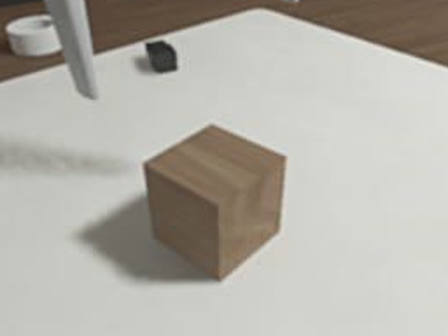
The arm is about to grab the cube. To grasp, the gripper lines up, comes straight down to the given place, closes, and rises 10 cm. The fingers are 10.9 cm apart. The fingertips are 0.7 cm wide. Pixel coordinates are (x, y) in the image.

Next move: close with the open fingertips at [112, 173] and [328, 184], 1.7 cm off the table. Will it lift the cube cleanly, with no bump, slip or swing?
No.
